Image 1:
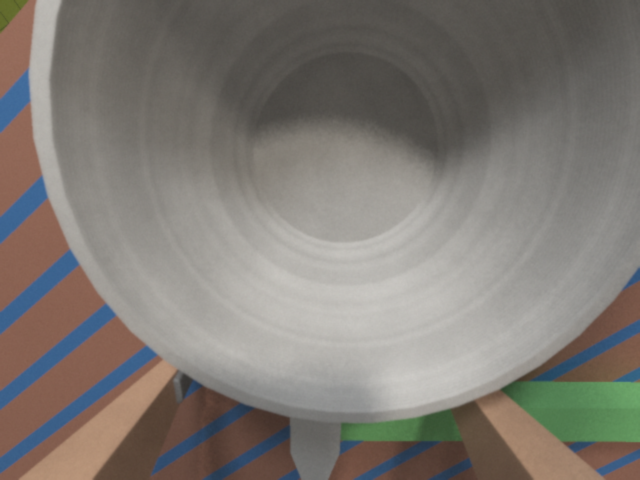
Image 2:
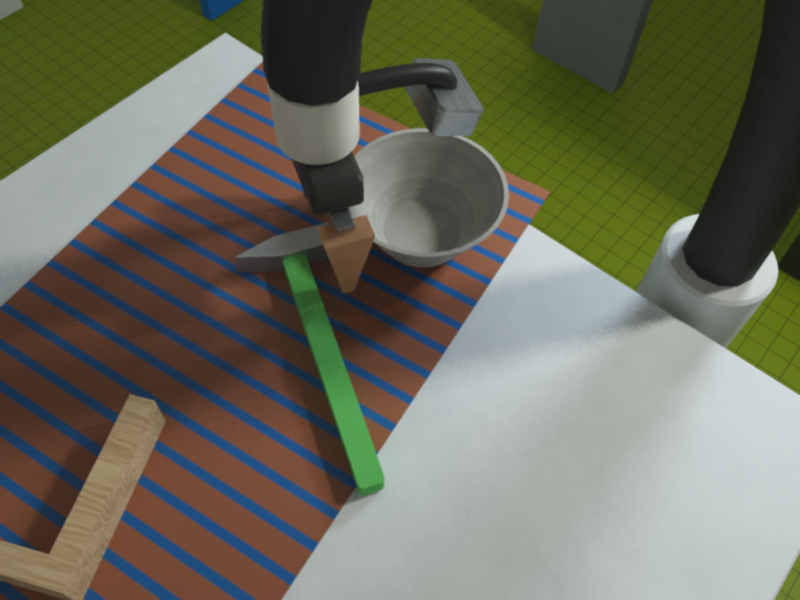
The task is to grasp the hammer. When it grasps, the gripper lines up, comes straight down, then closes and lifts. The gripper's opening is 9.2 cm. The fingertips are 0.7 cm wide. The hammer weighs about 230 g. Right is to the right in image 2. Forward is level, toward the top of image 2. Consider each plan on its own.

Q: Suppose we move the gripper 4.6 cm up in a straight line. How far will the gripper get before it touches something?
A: All the way

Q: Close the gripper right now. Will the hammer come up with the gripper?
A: Yes

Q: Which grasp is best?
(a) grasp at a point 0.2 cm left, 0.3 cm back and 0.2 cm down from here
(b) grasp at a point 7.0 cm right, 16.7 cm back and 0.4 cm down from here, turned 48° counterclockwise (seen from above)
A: (a)
